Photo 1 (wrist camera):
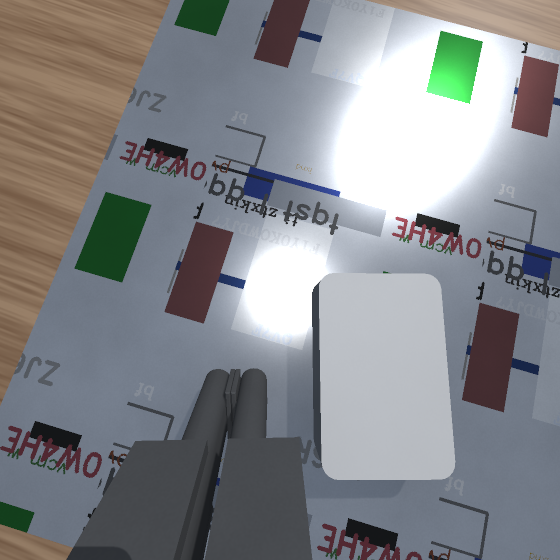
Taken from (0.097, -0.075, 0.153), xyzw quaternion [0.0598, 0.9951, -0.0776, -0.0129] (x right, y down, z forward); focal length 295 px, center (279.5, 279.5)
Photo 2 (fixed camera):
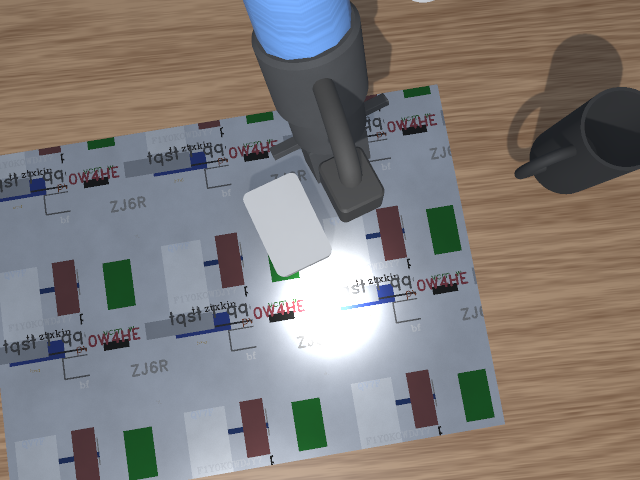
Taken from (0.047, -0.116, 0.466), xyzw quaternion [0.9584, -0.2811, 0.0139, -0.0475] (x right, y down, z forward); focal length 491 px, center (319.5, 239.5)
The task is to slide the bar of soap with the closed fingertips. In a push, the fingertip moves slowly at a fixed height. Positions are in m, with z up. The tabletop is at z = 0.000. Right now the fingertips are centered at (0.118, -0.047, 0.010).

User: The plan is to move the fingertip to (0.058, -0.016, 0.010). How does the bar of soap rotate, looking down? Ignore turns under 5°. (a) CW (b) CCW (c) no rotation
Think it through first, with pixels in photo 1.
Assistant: The push goes from (236, 391) to (376, 446).
In photo 1, it goes mostly right.
The center of mass is at (374, 367).
The push's line passes below the center of mass.
Pushing right, below the center of mass, turns it counterclockwise.
Answer: b

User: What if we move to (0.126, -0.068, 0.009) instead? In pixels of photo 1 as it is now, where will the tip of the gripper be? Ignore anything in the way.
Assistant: (216, 347)

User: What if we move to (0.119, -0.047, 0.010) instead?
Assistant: (234, 391)
